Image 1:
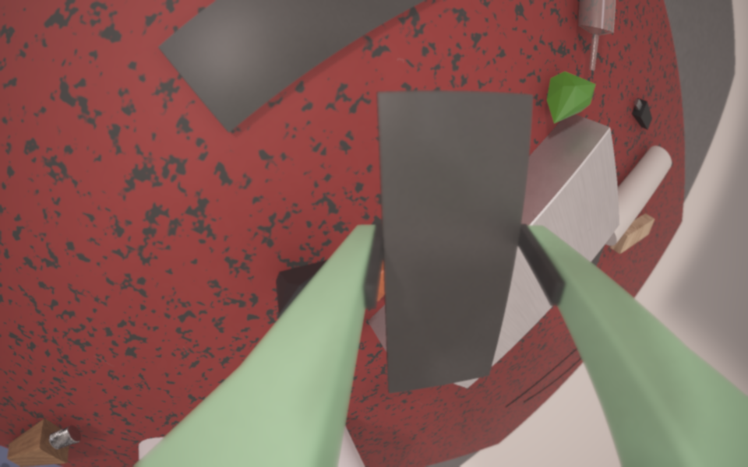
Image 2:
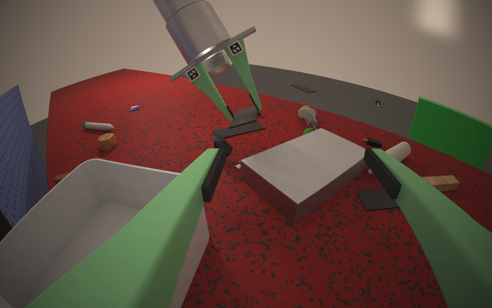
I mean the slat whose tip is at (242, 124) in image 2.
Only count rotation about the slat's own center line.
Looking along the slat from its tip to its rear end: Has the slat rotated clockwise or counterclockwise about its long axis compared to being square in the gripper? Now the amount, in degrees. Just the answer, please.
clockwise, 12°
